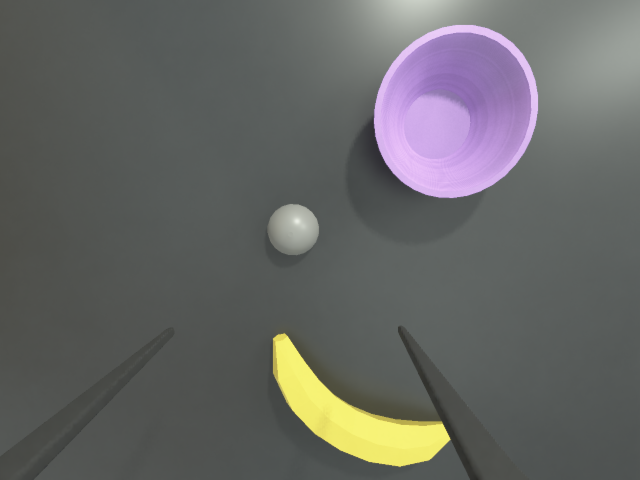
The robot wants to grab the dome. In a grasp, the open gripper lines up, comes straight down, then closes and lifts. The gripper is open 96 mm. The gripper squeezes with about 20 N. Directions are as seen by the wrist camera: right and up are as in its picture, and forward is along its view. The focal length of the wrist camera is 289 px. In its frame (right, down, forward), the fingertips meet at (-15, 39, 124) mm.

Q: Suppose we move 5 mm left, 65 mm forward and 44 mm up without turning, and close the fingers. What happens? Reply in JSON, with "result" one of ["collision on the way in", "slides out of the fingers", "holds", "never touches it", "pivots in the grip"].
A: {"result": "slides out of the fingers"}

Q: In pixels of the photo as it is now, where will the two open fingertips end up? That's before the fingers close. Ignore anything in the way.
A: (217, 231) and (364, 230)

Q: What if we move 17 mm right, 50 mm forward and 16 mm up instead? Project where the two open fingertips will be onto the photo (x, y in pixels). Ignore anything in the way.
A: (244, 277) and (404, 276)

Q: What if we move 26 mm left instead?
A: (114, 330) and (337, 329)

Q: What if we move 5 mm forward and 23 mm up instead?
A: (179, 277) and (395, 274)

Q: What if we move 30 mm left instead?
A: (104, 330) and (327, 329)
